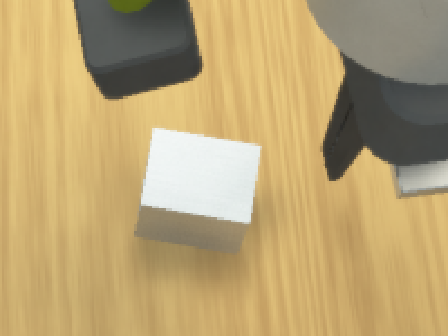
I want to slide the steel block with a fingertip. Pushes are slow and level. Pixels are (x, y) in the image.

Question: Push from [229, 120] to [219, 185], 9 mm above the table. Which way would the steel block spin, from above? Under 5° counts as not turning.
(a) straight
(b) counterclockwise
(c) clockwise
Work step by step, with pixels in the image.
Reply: In the image, it goes mostly down.
The center of mass is at [196, 192]. Projected to the push's height, it's at [194, 199].
The push's line passes right of the center of mass.
Pushing down, right of the center of mass, turns it clockwise.
Answer: c
